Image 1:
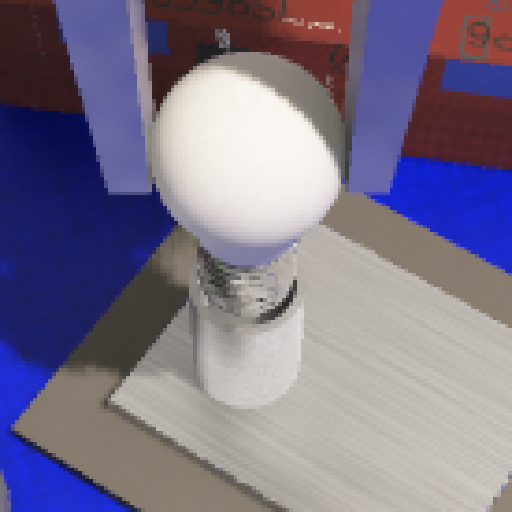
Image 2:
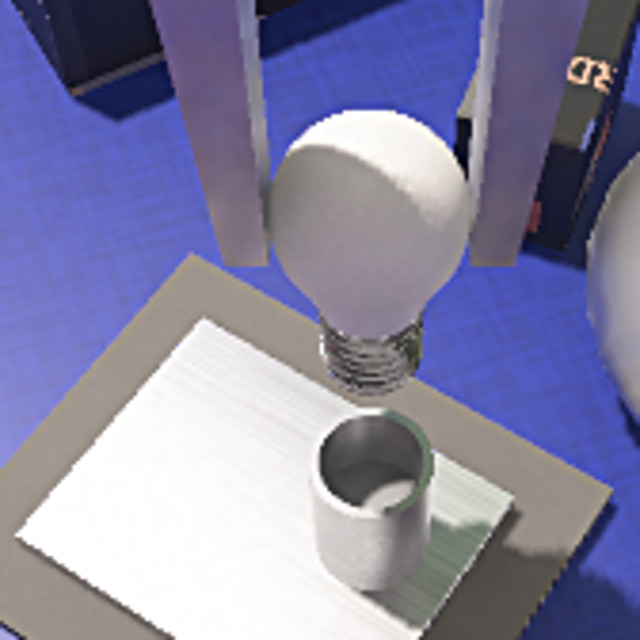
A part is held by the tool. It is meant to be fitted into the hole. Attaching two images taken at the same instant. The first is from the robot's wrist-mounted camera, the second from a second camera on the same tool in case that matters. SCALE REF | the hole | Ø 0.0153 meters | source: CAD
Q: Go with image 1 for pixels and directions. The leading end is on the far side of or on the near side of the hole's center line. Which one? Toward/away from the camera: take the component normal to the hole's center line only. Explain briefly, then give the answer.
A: Image 1: leading end at x=246, y=274, hole at x=247, y=282
Image 2: leading end at x=371, y=354, hole at x=370, y=461
Let g be the gap along the axis, d the offset away from image 1's camera, and s the offset to the right in image 1
s ≈ -0.1 mm
In image 1 it looks 1.1 mm out along the axis: 0.51 g + 0.86 d = 1.1
In image 2 it looks 14.4 mm out along the axis: 0.47 g - 0.88 d + 0.01 s = 14.4
Solving: g = 15.7 mm, d = -8.0 mm
=> Near side
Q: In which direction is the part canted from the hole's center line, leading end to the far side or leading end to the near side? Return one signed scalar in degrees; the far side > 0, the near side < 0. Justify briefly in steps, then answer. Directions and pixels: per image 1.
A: If it were straight, the part would be seen about 31° from end-on
It's seen about 30° from end-on
Its top leans 31 - 30 = 1° to the near side, so its leading end points to the far side
=> 1
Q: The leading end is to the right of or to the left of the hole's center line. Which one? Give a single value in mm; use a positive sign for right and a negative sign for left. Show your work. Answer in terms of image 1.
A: Leading end at x=246, y=274, hole at x=247, y=282
Gap along the axis ≈ 15.6 mm
Pushed straight in, it lands at x=245, y=328
Its miss has a component of 0.9 px left
Scale that way ≈ 6.56 px/mm
Offset = 0.9 / 6.56 = 0.1 mm
=> -0.1
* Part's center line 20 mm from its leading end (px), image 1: x=247, y=195
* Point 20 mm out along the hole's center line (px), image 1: x=247, y=209
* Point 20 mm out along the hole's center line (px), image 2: x=370, y=388
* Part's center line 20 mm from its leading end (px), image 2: x=370, y=263
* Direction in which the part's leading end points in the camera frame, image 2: [0.01, 0.45, 0.90]
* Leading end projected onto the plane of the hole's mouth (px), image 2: x=372, y=412
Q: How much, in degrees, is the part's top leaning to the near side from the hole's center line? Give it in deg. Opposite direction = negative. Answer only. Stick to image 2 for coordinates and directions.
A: -1
